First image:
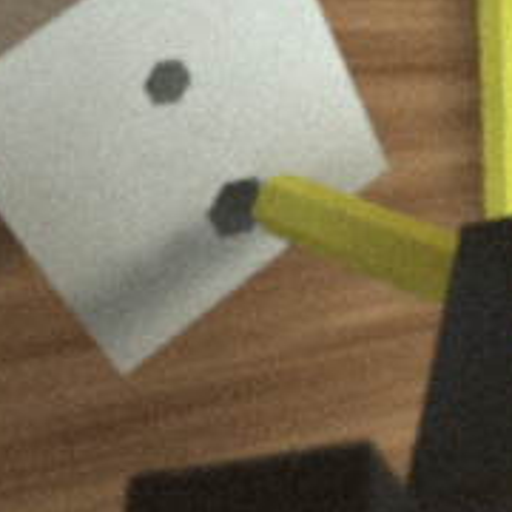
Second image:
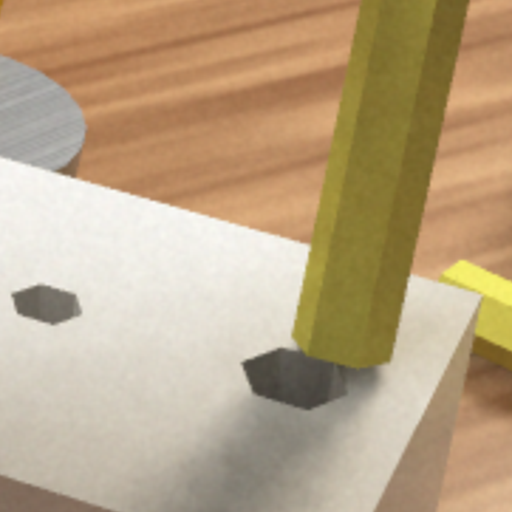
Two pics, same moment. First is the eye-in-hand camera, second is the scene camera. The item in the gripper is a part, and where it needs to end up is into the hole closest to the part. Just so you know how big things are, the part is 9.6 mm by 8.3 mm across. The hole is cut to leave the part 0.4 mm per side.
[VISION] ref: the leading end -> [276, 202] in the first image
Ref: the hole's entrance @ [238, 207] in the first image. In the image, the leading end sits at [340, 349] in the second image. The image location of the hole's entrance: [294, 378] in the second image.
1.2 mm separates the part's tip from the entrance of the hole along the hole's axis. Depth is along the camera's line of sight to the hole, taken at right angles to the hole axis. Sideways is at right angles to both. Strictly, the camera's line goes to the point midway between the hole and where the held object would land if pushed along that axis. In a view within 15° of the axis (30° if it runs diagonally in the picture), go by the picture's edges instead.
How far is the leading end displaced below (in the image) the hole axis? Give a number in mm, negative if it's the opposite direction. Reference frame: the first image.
-4.3

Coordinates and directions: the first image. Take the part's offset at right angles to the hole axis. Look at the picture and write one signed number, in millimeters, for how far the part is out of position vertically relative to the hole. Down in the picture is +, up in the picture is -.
-4.3 mm

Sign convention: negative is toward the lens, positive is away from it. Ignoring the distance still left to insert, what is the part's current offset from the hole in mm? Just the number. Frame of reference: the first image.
4.1

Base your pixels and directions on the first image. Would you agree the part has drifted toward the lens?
No

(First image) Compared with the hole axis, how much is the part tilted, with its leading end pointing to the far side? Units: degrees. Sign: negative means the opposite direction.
-2

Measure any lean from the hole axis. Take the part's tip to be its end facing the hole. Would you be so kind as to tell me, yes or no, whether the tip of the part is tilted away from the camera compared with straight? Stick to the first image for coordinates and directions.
No

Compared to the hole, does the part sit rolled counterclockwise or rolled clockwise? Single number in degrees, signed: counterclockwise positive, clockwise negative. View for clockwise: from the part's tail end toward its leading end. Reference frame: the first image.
2

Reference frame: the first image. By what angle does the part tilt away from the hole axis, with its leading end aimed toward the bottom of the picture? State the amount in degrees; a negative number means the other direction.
14

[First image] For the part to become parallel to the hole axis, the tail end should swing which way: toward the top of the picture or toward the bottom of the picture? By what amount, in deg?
Down, 14°
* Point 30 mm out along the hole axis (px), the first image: [351, 309]
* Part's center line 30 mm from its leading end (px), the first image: [430, 263]
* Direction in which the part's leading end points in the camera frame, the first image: [-0.76, -0.28, 0.59]
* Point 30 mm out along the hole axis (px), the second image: [345, 97]
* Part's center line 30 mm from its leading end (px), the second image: [405, 45]
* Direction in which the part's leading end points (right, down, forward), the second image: [-0.16, 0.95, 0.27]
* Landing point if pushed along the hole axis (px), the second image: [338, 360]
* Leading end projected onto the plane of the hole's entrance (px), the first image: [272, 199]
